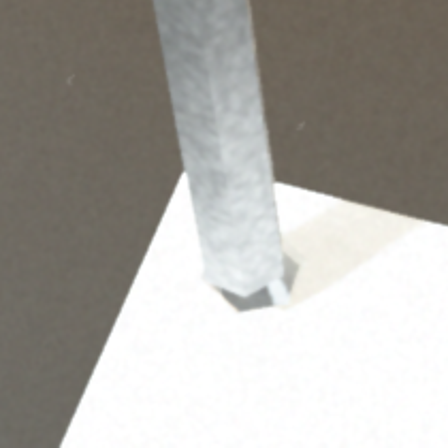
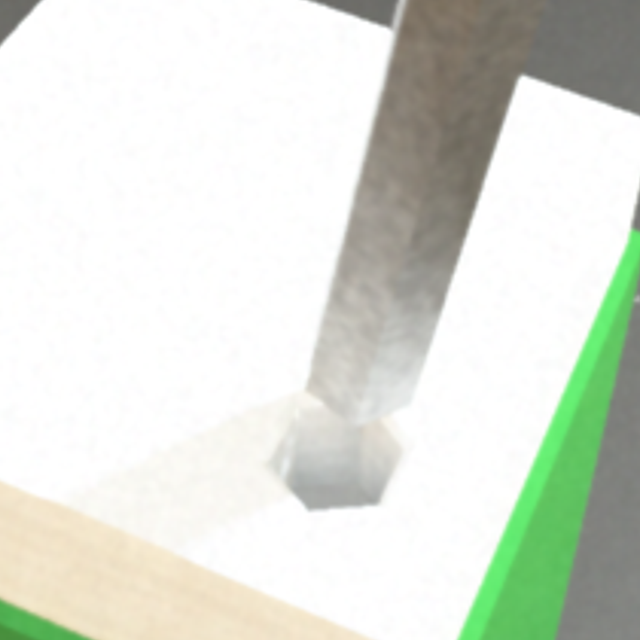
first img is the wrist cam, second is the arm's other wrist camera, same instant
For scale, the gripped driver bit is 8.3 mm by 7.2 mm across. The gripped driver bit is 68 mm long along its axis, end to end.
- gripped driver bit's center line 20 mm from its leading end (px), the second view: (416,184)
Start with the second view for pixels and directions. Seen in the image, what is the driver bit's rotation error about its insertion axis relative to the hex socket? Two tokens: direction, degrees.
anticlockwise 18
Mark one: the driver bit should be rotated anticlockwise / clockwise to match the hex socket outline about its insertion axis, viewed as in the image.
clockwise
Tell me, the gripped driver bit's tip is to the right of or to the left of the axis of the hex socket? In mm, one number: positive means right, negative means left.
1.0
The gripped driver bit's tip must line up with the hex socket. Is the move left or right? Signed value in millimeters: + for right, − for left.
-1.0
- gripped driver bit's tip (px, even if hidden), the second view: (360,375)
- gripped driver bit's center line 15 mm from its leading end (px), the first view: (225,145)
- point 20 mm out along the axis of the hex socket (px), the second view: (356,252)
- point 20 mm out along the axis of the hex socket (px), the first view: (254,121)
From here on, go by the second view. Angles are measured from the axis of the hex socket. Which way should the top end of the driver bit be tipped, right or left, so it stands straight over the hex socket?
It should be tipped left.
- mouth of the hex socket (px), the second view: (337,450)
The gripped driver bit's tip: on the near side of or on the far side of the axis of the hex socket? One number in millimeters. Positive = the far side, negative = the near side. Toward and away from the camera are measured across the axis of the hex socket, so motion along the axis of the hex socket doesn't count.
2.7
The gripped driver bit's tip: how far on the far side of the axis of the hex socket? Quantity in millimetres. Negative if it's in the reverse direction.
2.7
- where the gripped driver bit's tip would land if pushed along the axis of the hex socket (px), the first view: (244,293)
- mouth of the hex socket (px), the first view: (253,269)
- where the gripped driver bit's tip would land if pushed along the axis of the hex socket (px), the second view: (356,415)
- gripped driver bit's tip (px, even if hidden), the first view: (244,263)
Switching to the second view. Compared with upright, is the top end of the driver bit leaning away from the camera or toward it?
toward
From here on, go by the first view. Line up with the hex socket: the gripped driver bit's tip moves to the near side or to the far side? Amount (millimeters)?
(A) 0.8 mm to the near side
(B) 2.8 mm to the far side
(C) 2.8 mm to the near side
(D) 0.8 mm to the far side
B
